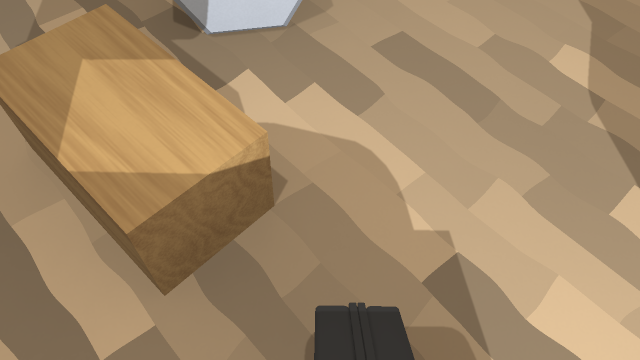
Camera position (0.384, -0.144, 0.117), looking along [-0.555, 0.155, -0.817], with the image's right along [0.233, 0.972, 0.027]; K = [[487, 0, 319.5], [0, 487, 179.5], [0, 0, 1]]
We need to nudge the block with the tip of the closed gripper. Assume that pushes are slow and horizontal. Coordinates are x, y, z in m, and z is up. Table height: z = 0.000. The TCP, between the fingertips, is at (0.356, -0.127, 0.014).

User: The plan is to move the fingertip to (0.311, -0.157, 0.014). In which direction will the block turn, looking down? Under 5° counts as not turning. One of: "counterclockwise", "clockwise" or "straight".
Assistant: straight

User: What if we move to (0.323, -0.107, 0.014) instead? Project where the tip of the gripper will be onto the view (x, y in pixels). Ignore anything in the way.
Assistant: (395, 198)

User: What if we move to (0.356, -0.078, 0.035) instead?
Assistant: (608, 249)
